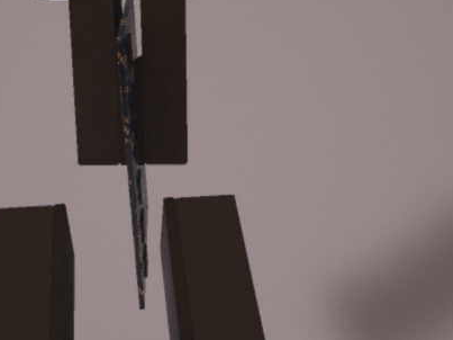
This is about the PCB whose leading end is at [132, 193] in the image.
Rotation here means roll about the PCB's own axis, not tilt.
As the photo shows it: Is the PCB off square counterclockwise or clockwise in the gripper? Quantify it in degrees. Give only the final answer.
0.7° counterclockwise
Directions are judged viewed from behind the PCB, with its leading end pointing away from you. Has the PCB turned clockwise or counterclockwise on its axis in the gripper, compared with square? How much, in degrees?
0.7° clockwise
